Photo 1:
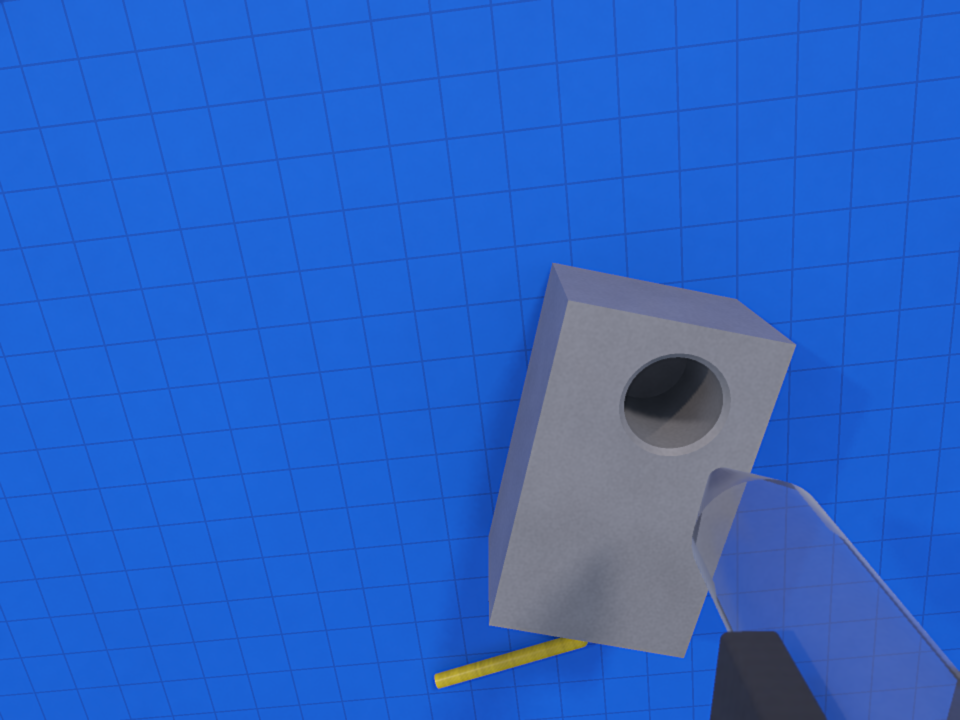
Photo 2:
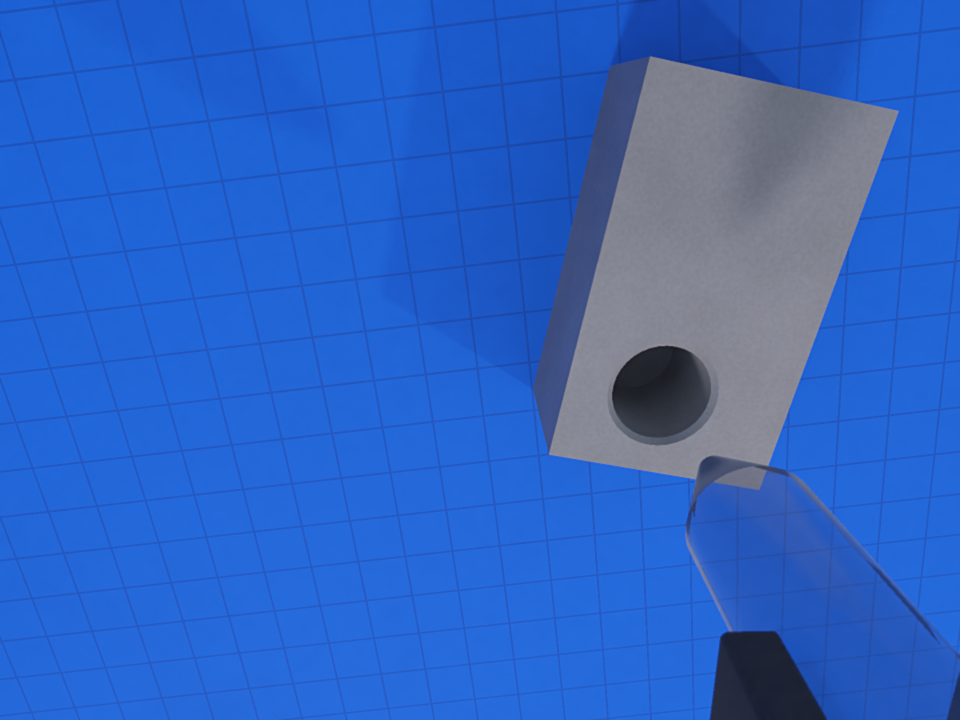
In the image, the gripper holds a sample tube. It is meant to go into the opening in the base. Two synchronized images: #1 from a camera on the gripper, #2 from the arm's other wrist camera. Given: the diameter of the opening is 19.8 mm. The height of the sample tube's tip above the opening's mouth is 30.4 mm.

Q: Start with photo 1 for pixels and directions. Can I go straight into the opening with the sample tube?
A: Yes. It's lined up and straight, so slide it straight in.
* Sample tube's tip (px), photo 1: [721, 480]
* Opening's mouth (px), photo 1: [674, 406]
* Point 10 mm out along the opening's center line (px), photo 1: [687, 426]
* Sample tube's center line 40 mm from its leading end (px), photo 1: [836, 661]
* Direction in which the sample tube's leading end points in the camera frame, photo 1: [0.01, -0.33, 0.94]
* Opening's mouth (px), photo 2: [663, 394]
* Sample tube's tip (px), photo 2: [712, 468]
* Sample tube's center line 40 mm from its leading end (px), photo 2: [835, 647]
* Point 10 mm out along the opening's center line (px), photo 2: [677, 415]
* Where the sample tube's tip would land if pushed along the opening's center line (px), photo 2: [662, 394]
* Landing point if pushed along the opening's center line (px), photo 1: [675, 406]
